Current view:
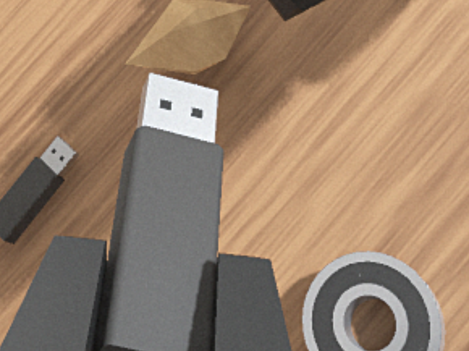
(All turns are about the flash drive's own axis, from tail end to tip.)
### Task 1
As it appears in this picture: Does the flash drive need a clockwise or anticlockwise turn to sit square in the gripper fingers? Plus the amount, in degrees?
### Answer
Anticlockwise, 14.2°
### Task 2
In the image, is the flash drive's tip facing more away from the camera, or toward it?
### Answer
Away
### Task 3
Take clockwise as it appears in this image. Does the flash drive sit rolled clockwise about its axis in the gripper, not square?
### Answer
Yes
